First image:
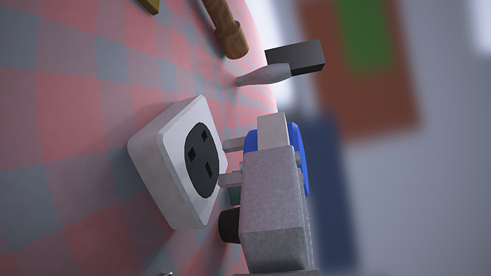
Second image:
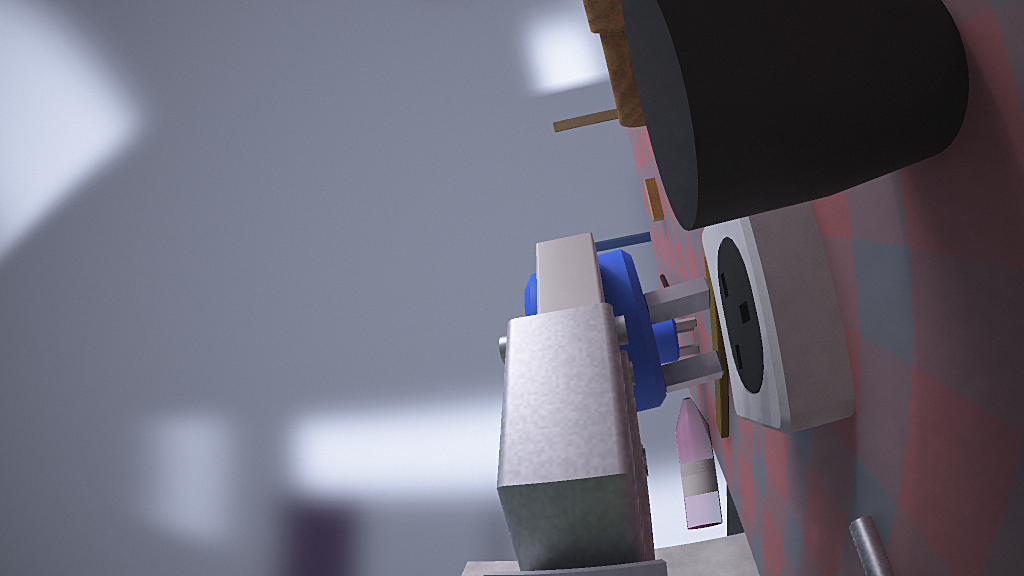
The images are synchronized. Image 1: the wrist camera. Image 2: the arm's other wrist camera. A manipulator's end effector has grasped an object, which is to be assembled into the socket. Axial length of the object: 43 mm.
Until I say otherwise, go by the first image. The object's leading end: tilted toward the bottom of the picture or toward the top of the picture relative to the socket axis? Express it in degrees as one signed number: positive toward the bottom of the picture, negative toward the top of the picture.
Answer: -0.8
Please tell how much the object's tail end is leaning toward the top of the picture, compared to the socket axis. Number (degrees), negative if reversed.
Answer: -0.8
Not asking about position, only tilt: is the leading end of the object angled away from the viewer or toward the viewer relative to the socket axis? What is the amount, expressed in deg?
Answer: away, 4.5°
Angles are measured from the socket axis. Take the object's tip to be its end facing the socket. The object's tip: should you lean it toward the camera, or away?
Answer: toward
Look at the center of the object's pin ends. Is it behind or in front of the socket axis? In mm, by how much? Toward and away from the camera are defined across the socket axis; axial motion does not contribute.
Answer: behind, 7.8 mm
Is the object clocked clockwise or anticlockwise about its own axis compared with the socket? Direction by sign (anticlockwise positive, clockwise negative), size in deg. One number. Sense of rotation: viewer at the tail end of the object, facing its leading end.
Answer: +26.0
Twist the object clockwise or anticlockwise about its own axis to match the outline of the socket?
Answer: clockwise
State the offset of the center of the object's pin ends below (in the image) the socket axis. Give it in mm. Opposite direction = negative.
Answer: +9.1
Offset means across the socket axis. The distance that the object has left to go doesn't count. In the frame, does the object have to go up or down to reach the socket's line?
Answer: It has to go up in the frame.
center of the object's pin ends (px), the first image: [228, 171]
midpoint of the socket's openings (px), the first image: [204, 159]
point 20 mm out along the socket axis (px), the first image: [238, 153]
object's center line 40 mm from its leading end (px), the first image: [297, 161]
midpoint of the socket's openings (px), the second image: [738, 316]
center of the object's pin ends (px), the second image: [708, 309]
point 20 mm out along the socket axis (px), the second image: [670, 330]
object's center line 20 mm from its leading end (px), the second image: [634, 330]
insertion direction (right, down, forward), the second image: [0.96, -0.19, -0.23]
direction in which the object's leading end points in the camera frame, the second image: [0.94, -0.26, -0.23]
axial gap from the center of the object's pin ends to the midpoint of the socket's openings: 10.4 mm
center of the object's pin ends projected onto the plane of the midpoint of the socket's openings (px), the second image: [746, 301]
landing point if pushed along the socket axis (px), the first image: [212, 173]
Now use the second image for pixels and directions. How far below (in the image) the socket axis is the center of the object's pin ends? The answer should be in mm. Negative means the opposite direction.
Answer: -3.4
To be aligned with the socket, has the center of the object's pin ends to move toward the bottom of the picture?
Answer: yes
